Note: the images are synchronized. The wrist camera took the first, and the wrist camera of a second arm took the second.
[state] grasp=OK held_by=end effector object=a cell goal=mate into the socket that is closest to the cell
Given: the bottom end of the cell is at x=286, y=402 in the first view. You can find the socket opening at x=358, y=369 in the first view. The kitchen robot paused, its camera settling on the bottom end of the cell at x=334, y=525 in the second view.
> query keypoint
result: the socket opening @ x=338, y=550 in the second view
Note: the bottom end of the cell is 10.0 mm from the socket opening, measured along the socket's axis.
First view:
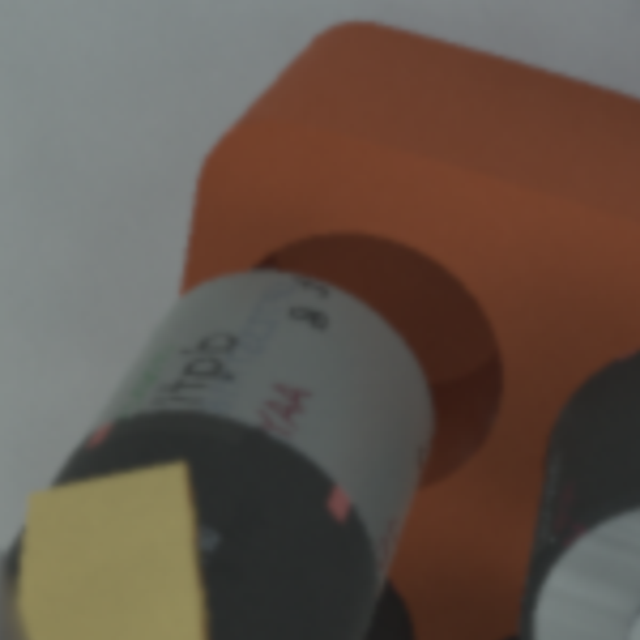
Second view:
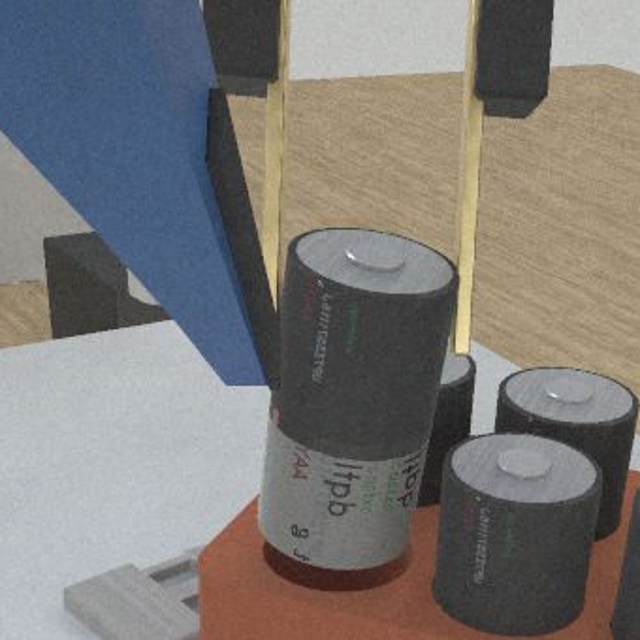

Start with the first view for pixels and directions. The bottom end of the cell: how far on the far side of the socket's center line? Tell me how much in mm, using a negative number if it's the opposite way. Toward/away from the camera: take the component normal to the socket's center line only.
2.3
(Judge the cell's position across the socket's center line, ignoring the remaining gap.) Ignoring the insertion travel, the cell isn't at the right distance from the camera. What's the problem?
It's too far from the camera.
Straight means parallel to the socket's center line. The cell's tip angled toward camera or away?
toward
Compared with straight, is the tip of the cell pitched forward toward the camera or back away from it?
The tip is pitched forward toward the camera.
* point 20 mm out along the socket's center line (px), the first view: x=320, y=453
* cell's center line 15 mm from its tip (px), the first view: x=246, y=482
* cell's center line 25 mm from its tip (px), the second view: x=349, y=425
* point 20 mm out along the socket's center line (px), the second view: x=341, y=471
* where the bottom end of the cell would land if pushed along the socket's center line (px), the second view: x=333, y=564
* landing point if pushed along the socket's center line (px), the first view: x=306, y=363
